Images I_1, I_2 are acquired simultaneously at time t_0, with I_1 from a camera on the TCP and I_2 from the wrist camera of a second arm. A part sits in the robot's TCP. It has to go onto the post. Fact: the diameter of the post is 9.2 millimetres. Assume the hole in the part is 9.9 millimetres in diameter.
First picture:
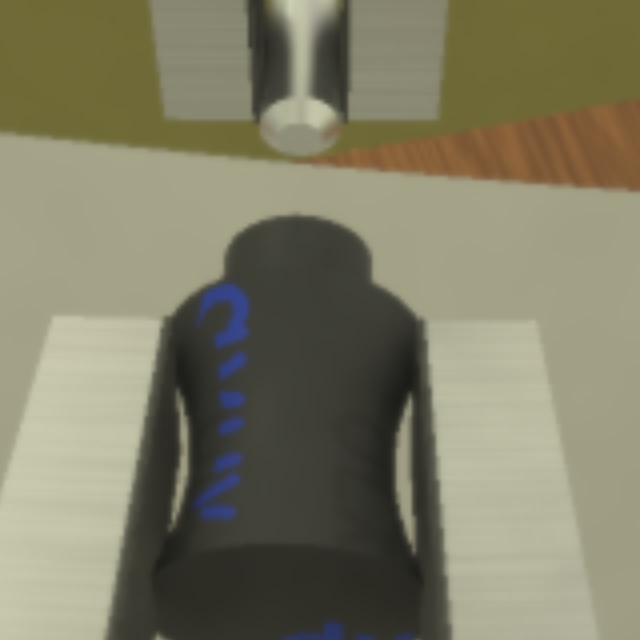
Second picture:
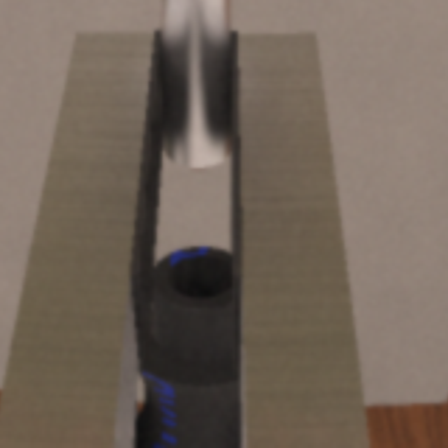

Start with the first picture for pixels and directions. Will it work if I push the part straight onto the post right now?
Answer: No. Shift the part 2.3 mm farther from the camera. Then guide it straight on.

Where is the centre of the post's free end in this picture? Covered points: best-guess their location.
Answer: (299, 139)

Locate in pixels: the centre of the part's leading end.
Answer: (298, 262)

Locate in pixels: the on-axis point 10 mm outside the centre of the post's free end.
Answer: (297, 205)

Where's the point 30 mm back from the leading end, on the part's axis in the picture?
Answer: (290, 520)

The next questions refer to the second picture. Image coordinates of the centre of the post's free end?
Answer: (197, 160)

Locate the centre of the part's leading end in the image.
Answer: (201, 276)

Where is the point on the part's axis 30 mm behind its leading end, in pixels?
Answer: (202, 407)

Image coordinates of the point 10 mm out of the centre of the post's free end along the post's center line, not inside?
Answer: (198, 216)

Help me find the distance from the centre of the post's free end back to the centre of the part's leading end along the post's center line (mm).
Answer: 19.8 mm

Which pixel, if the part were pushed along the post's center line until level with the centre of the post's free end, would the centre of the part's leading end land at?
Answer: (199, 169)

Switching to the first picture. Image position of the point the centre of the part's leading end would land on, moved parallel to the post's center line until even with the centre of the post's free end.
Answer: (302, 124)
